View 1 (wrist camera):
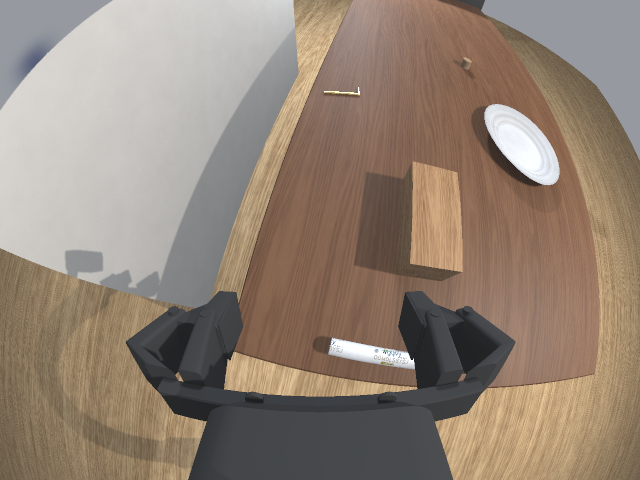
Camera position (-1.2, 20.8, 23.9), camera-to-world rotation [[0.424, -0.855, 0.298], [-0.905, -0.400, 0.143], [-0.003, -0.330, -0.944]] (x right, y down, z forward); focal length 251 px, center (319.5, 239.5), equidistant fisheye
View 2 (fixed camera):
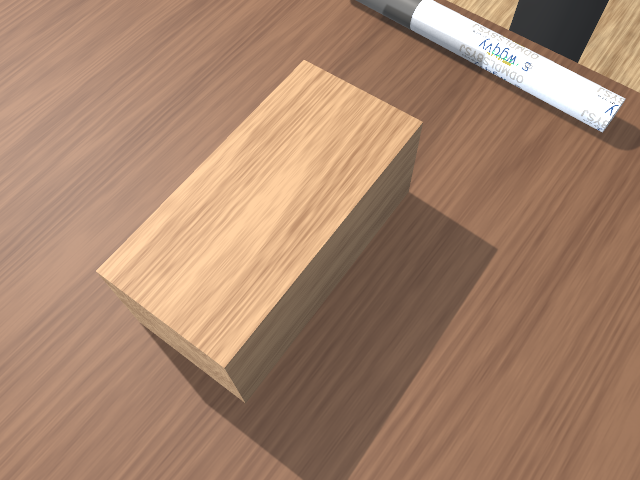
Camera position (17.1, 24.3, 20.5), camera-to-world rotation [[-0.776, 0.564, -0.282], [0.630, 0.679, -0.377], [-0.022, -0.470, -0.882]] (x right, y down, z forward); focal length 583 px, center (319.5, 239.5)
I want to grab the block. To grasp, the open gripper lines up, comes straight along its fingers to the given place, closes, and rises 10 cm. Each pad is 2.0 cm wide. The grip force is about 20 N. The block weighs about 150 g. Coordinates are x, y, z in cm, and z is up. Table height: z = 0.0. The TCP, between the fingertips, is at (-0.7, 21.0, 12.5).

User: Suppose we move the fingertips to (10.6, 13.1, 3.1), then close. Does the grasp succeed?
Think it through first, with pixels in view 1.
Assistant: Open fingertips: (410, 238) and (476, 238)
Their height above the table: 3.1 cm
Way in: a finger hits the block at (409, 260).
Answer: No.

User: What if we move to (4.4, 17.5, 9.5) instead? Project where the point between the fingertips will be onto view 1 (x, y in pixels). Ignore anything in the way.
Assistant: (408, 261)

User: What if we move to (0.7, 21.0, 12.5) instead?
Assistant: (333, 285)

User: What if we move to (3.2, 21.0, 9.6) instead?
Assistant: (348, 255)

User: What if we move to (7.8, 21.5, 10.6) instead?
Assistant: (371, 183)
